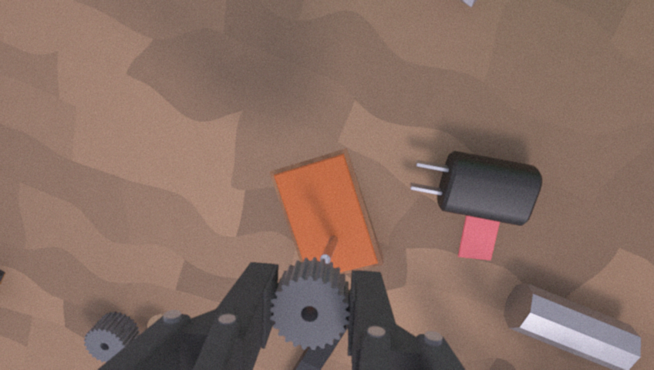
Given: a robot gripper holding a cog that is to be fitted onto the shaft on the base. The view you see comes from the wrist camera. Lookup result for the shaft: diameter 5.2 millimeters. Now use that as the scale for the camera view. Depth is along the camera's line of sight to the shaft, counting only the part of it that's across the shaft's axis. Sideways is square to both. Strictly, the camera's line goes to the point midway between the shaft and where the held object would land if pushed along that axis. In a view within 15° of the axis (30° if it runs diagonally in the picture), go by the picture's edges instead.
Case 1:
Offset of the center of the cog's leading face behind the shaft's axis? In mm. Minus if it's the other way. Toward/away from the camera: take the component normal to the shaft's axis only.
-4
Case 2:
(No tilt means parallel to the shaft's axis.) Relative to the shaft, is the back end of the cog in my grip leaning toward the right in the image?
Yes
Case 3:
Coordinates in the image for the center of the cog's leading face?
(313, 290)
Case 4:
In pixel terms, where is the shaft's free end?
(324, 260)
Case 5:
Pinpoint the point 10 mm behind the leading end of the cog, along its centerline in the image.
(311, 303)
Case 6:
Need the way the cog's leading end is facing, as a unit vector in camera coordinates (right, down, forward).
[0.06, -0.21, 0.98]
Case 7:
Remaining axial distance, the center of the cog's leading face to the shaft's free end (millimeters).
40 mm
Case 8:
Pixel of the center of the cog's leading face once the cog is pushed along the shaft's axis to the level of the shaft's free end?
(329, 253)
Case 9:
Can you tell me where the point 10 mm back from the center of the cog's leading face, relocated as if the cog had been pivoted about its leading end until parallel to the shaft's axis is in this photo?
(308, 303)
